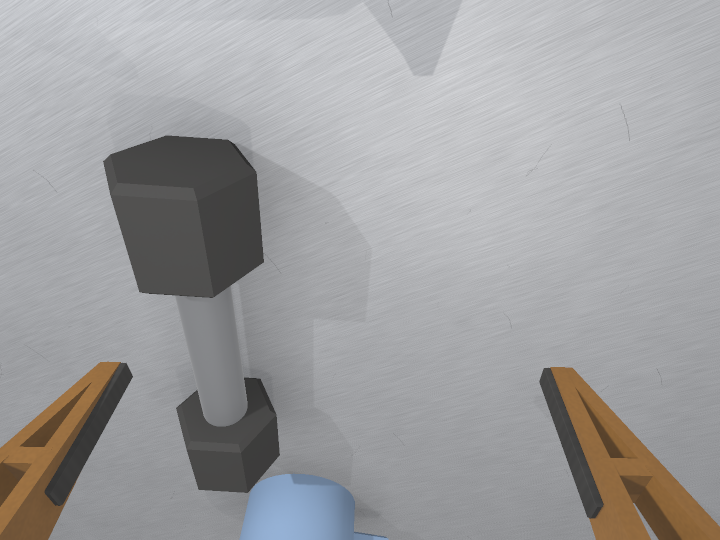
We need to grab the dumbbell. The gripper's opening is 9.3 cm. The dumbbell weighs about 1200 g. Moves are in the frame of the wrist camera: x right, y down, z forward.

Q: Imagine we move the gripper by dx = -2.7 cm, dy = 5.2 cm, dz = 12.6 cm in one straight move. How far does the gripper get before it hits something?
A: All the way

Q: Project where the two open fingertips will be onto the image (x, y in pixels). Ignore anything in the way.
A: (202, 417) and (386, 420)
